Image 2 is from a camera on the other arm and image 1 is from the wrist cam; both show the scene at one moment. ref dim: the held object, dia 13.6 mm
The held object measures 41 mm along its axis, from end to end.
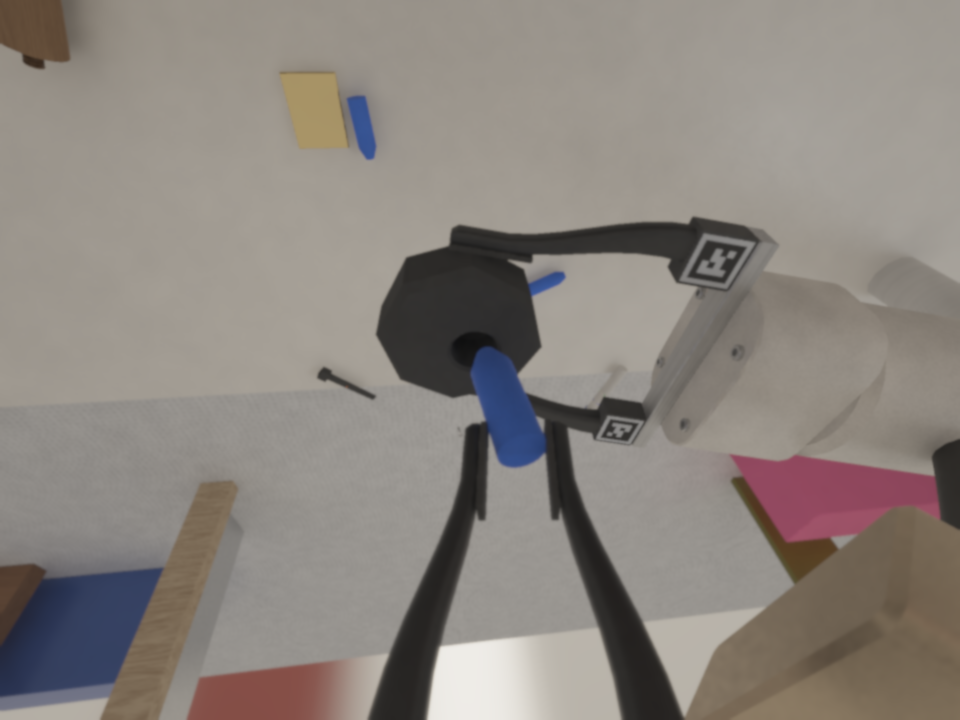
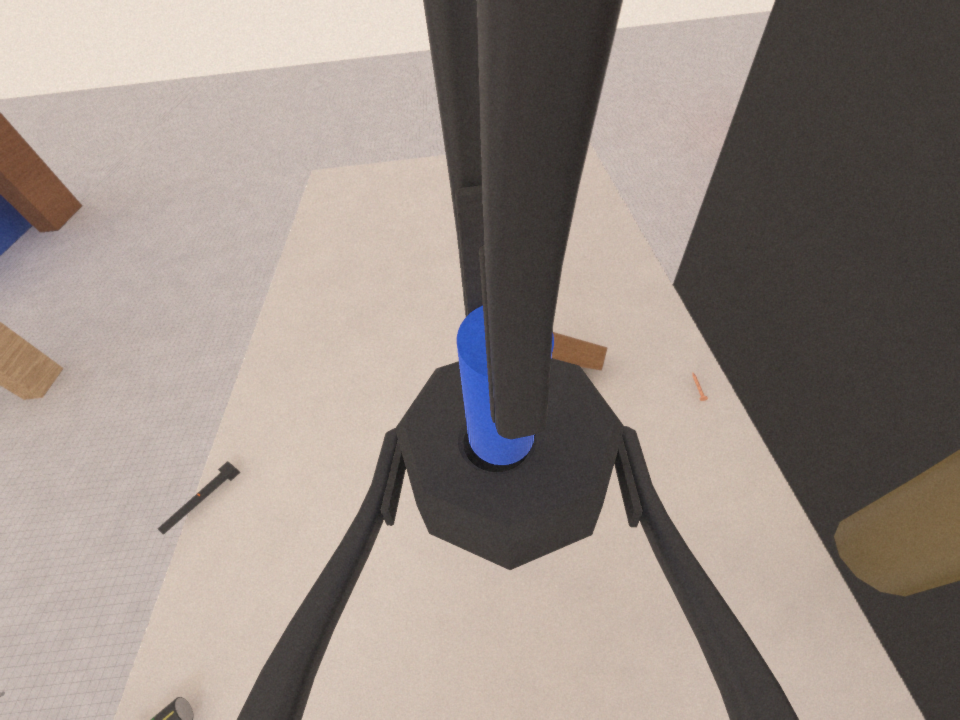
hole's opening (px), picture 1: (474, 352)
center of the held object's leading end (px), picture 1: (486, 354)
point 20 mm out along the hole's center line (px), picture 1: (478, 395)
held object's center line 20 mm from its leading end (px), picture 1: (501, 396)
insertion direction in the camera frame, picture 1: [-0.07, -0.68, 0.73]
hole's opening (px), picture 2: (496, 438)
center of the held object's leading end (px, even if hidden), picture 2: (500, 448)
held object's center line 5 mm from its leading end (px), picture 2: (500, 439)
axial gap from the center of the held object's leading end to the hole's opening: 1.9 mm
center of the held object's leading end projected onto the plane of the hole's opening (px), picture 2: (500, 452)
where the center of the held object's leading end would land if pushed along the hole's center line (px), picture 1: (485, 351)
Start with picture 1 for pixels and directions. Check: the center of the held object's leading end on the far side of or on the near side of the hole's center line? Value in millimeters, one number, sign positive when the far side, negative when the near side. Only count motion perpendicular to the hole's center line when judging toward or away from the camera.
-0.1
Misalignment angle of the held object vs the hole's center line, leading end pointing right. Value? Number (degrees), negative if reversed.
-9
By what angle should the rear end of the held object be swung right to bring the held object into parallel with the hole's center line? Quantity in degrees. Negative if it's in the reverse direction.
-9
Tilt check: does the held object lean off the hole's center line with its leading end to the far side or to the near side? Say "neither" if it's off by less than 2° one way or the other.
neither
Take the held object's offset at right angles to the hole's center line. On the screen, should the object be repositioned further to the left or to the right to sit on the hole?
It should be repositioned further to the left.
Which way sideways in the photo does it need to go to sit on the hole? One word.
left
